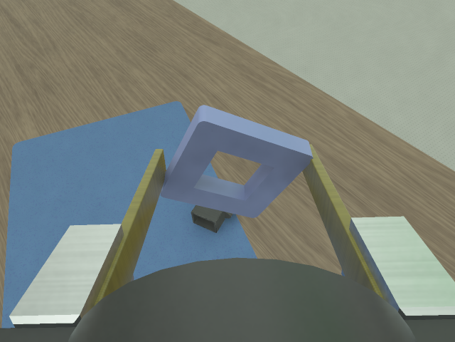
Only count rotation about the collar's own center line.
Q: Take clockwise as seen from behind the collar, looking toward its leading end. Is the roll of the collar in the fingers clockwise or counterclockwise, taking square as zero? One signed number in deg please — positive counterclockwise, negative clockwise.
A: -27

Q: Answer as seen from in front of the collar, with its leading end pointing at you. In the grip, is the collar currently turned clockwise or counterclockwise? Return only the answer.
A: Counterclockwise

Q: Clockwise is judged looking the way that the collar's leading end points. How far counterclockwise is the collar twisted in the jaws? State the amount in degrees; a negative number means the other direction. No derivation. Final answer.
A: -27

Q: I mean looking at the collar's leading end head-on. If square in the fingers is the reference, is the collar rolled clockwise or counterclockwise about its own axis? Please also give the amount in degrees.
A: 27 degrees counterclockwise
